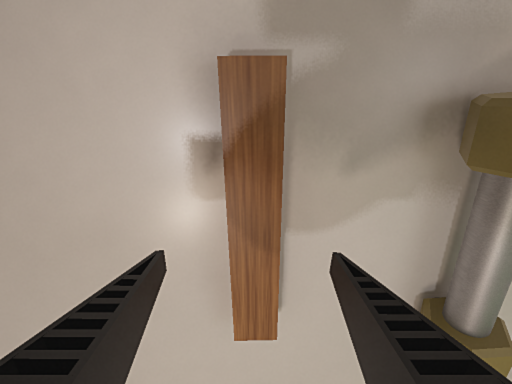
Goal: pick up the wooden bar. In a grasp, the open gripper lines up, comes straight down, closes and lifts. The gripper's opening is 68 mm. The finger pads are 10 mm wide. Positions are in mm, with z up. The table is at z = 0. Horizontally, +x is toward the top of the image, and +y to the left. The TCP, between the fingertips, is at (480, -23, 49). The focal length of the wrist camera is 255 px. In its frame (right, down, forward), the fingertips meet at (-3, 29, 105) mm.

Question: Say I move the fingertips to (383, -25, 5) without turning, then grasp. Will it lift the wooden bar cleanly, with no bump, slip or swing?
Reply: No

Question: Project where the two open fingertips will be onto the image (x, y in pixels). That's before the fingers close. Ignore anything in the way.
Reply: (206, 331) and (300, 331)

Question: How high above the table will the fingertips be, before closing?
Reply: 5 mm
